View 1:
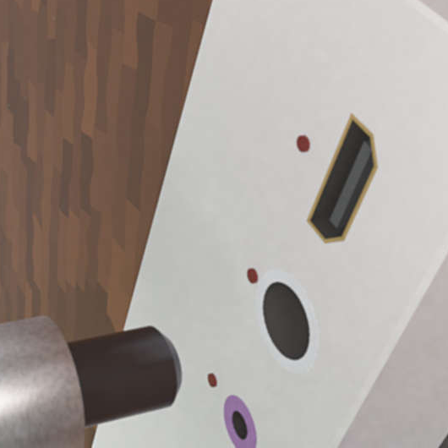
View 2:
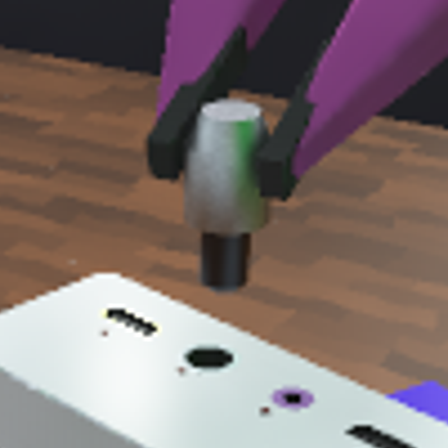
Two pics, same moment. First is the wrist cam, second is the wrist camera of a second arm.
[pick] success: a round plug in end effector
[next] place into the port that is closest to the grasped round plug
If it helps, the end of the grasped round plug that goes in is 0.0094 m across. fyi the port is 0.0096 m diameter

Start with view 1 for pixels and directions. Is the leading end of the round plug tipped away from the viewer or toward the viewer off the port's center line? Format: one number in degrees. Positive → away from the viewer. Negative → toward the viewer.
0
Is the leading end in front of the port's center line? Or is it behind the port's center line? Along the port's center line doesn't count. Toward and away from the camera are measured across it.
Behind
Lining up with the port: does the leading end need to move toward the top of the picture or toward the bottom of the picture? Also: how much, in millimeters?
Up, 1.9 mm
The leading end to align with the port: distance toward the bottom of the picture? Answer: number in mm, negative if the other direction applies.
-1.9
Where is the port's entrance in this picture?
(285, 320)
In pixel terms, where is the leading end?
(168, 363)
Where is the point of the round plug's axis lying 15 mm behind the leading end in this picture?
(47, 390)
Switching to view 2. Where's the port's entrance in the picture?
(208, 358)
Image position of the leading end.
(223, 285)
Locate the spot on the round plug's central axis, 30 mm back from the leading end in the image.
(230, 133)
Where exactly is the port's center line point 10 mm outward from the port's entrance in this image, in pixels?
(210, 312)
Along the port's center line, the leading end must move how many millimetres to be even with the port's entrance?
16.0 mm
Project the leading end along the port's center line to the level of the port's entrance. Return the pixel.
(219, 360)
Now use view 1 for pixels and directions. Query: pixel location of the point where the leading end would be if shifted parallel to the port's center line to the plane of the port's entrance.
(284, 337)
